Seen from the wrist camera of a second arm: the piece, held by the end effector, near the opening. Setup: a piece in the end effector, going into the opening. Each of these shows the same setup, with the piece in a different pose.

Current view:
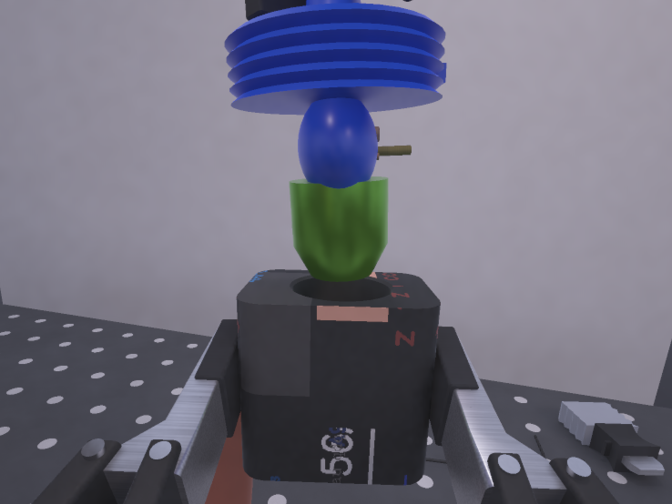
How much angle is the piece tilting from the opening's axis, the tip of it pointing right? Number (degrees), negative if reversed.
3
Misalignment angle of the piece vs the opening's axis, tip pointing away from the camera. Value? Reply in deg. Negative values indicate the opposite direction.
4
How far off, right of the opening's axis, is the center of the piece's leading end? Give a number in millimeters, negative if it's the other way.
-0.3
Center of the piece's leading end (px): (341, 271)
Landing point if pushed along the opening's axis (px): (340, 291)

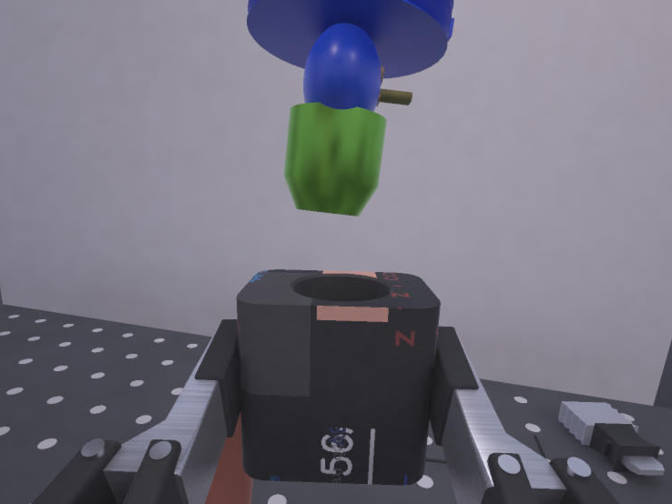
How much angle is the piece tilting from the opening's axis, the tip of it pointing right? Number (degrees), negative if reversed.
-5
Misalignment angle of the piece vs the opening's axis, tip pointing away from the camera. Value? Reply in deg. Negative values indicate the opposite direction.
-4
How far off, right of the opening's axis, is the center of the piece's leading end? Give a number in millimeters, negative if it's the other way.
-5.3
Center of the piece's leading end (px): (327, 212)
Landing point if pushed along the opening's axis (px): (326, 288)

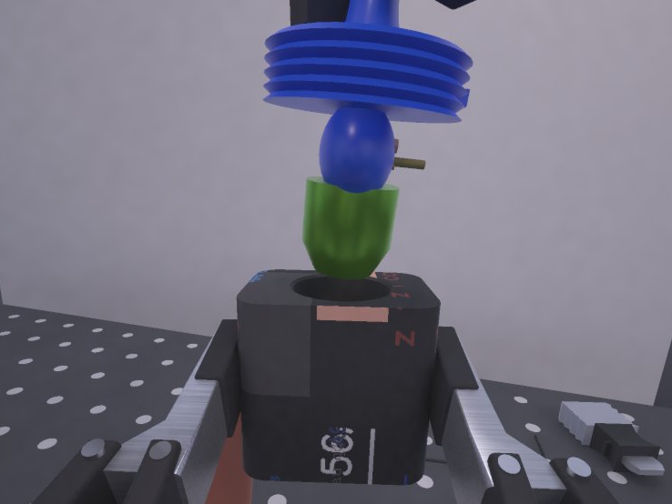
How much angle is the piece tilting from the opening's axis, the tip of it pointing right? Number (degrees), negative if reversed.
-5
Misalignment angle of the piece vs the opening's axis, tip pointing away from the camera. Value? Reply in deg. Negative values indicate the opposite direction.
5
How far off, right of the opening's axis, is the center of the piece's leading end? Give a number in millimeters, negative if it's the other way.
0.2
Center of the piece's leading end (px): (342, 268)
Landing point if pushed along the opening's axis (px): (342, 285)

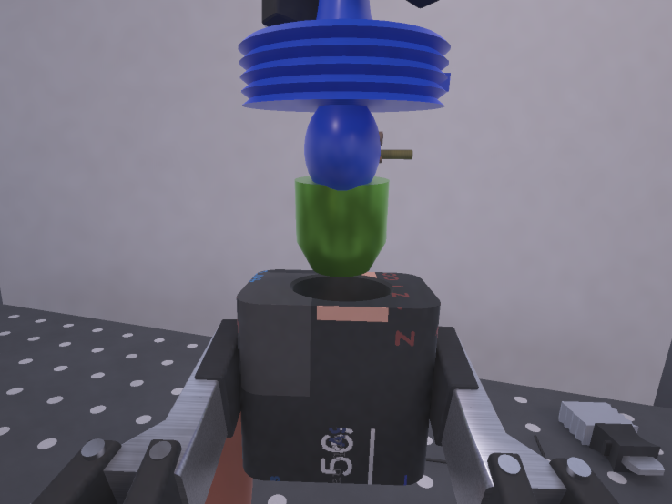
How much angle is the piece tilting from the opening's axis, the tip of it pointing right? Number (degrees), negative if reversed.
1
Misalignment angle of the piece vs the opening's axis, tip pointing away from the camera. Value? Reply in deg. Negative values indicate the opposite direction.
7
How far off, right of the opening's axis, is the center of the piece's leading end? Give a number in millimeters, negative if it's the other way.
-0.5
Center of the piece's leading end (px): (340, 266)
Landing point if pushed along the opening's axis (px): (340, 285)

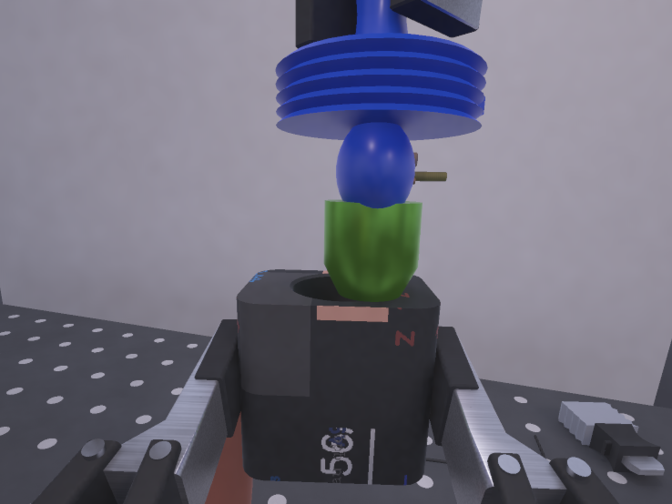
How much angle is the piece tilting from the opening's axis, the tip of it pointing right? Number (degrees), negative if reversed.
0
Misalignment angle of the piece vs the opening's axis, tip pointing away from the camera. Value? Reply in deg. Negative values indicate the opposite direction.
-1
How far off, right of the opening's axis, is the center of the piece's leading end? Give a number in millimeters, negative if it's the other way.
9.2
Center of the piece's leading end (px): (369, 292)
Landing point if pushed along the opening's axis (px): (369, 293)

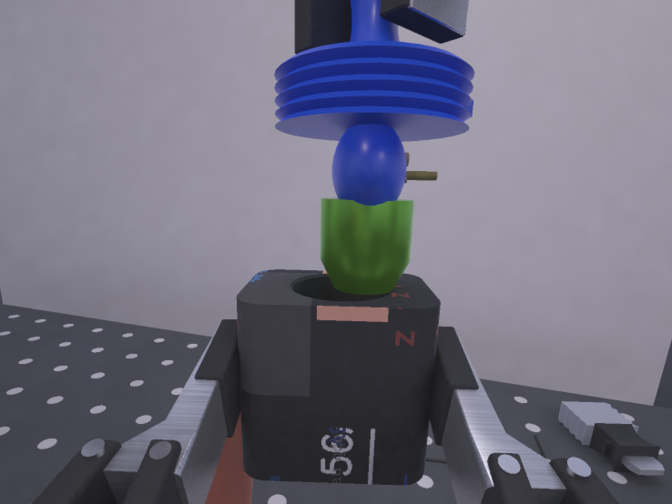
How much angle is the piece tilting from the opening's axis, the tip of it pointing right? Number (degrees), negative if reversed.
0
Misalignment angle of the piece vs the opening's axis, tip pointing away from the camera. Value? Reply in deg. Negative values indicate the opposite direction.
-1
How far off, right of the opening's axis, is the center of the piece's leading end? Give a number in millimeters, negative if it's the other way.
7.4
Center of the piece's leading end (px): (363, 286)
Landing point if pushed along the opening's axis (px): (363, 288)

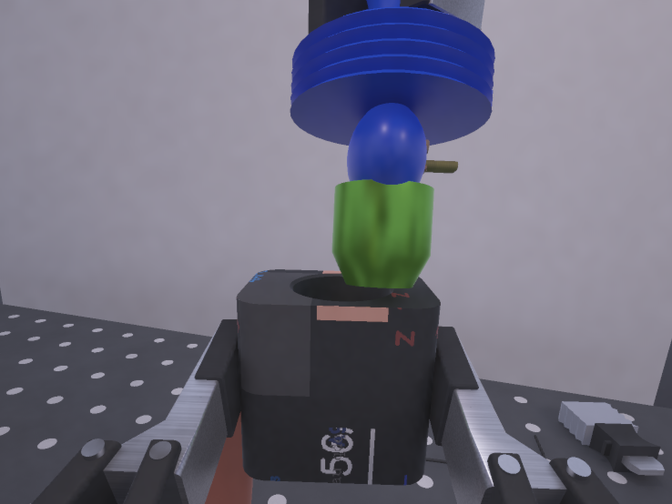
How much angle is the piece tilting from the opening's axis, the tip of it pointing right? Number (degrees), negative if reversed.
0
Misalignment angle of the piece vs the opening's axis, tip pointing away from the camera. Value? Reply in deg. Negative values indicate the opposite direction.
-12
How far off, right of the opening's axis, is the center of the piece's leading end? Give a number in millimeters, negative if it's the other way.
12.0
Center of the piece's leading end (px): (378, 285)
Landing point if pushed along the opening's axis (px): (378, 299)

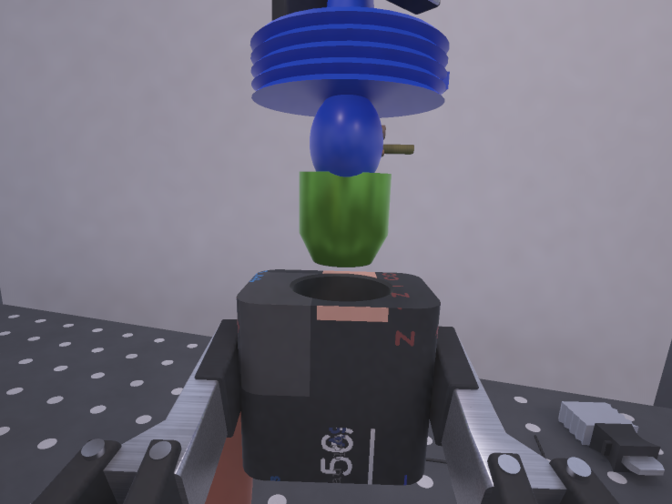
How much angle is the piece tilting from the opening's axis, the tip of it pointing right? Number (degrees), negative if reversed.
0
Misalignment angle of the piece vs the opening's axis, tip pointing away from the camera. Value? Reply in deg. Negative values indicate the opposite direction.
0
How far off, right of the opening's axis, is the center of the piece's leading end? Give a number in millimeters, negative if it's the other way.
0.0
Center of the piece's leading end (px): (342, 260)
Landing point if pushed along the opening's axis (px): (341, 285)
